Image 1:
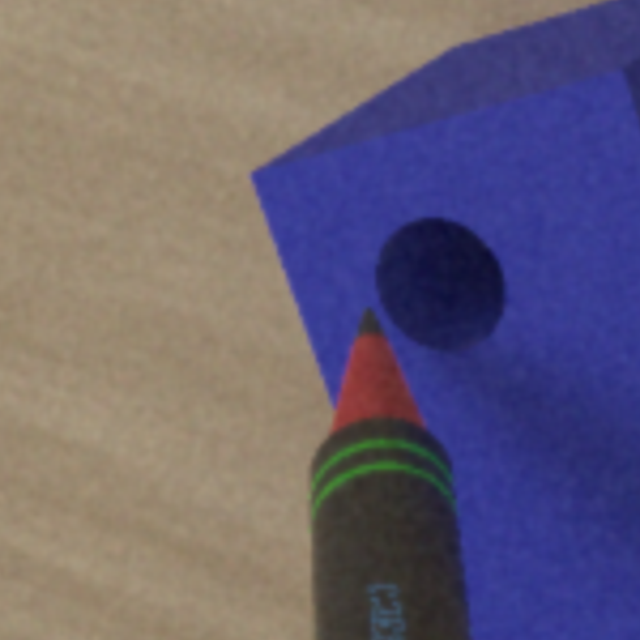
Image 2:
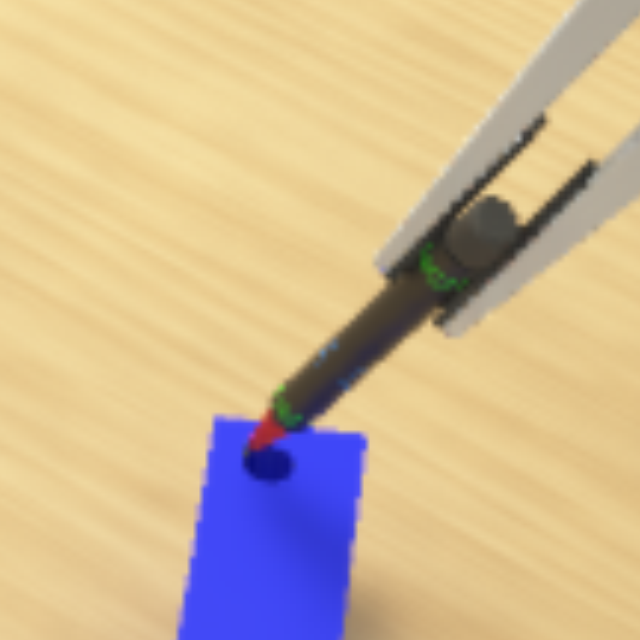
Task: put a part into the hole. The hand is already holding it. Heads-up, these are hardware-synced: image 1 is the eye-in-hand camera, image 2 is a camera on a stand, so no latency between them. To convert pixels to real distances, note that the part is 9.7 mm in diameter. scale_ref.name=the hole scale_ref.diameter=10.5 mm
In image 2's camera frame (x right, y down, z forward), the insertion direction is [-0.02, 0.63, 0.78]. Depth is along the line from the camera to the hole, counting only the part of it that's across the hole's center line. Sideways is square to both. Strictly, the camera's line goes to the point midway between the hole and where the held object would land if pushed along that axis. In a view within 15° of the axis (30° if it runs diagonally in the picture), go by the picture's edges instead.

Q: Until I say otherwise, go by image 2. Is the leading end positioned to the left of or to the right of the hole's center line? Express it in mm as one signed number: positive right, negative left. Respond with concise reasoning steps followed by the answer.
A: Leading end at [243, 453], hole at [269, 463]
Gap along the axis ≈ 2.2 mm
Pushed straight in, it lands at [242, 461]
Its miss has a component of 26.3 px left
Scale that way ≈ 4.99 px/mm
Offset = 26.3 / 4.99 = 5.3 mm
=> -5.3
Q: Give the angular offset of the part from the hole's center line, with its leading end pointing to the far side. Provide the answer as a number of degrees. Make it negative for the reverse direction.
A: 19
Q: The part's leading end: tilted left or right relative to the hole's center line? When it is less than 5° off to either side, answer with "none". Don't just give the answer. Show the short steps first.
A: Leading end at [243, 453]
50 mm back along its center line: [353, 352]
If it were straight, that would be at [265, 263]
The difference has a component of 97.1 px right
At about 5.35 px/mm, that's 97.1 / 5.35 = 18.1 mm
Its rear end leans asin(18.1 / 50) = 21° that way, so its leading end points left
=> Left
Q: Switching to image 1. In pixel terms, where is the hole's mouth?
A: [440, 285]
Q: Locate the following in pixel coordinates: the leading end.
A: [368, 313]
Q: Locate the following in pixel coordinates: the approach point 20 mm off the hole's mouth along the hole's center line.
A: [321, 380]
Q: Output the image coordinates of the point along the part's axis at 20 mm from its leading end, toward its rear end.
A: [379, 457]
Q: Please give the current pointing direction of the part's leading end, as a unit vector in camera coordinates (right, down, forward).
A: [0.05, -0.55, 0.83]
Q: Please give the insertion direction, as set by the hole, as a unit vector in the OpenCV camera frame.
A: [0.50, -0.39, 0.77]
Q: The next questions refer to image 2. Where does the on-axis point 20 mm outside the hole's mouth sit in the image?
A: [278, 390]
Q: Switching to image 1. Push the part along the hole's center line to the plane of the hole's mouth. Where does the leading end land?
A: [380, 304]
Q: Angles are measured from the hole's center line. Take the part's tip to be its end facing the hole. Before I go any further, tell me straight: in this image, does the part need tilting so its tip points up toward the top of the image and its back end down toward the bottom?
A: No
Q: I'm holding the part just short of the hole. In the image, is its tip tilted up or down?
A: Up
